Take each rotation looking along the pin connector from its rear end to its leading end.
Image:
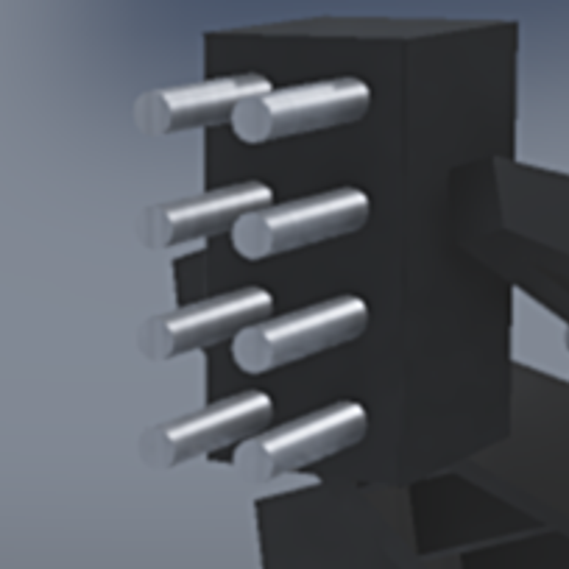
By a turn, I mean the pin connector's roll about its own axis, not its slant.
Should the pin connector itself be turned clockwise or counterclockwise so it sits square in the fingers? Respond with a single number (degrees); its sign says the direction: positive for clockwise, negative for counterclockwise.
19.5
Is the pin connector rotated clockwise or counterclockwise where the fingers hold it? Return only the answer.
counterclockwise
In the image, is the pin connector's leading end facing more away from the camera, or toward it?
toward
